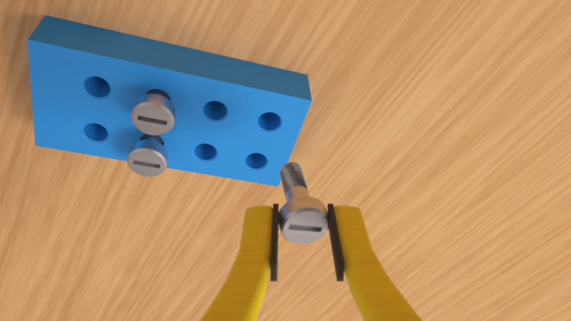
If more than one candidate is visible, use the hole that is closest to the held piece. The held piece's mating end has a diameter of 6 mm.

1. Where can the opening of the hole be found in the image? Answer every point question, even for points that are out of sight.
(269, 122)
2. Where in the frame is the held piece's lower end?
(290, 170)
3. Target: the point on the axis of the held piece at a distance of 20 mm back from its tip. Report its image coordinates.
(304, 223)
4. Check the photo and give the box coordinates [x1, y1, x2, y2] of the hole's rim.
[257, 113, 280, 131]
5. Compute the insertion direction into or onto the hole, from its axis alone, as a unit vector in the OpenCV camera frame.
[-0.05, -0.67, 0.74]
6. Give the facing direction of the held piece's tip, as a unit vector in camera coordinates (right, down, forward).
[-0.15, -0.58, 0.80]
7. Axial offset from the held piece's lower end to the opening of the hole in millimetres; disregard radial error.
24 mm
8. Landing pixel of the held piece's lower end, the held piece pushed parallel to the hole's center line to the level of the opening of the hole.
(285, 115)
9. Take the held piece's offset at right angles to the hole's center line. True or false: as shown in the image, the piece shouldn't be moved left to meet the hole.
False
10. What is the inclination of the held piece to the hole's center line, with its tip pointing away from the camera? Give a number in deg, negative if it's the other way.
6
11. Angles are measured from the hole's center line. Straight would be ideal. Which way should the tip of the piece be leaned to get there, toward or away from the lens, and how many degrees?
Toward the lens, 6°
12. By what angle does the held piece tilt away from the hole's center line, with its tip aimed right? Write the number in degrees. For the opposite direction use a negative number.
-6
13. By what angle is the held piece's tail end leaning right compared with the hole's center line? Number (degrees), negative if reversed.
6
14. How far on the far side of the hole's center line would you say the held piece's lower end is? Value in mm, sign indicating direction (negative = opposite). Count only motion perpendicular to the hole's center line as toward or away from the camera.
-2
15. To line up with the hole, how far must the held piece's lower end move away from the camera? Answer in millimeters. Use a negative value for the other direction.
2
